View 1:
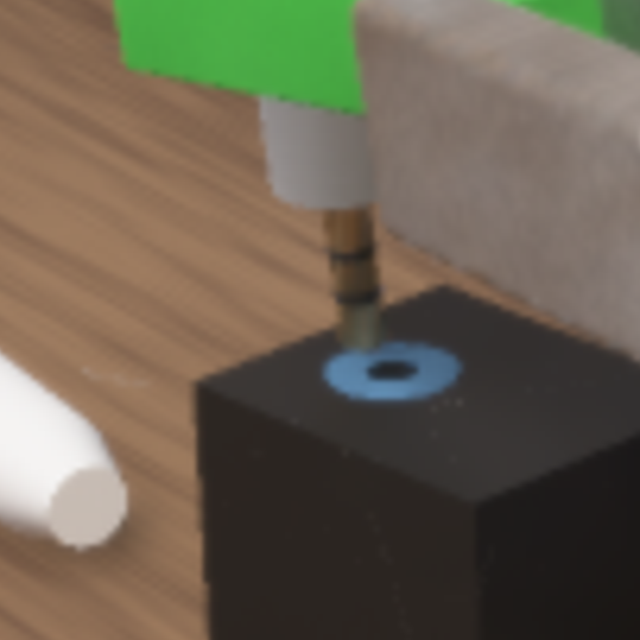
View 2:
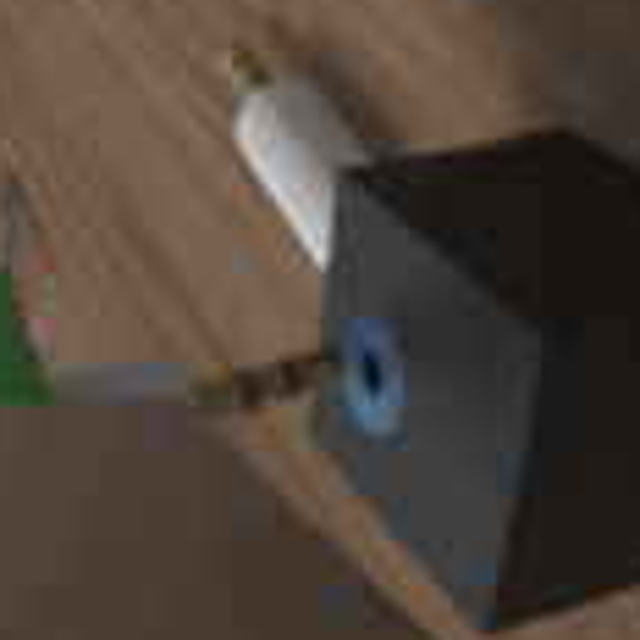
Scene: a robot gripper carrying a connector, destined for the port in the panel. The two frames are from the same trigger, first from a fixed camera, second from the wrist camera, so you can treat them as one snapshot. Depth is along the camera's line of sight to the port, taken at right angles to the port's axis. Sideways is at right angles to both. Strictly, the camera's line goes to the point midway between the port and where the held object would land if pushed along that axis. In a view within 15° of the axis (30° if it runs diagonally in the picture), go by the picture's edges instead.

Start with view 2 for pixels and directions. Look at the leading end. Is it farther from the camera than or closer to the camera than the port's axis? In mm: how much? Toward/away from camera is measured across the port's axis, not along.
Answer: Farther, 2.3 mm
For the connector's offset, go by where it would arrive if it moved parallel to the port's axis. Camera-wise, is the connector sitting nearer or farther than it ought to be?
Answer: farther
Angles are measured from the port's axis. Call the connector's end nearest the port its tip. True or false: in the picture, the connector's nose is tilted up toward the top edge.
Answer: True
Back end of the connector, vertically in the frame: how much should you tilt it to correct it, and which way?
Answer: 6°, up
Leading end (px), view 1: (365, 345)
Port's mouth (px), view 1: (392, 371)
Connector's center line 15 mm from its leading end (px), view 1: (339, 163)
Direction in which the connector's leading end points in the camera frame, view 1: [0.05, 0.84, 0.54]
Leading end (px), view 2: (340, 362)
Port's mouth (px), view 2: (371, 372)
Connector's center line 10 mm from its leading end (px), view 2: (221, 398)
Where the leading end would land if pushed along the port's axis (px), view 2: (355, 358)
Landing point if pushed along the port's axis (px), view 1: (366, 361)
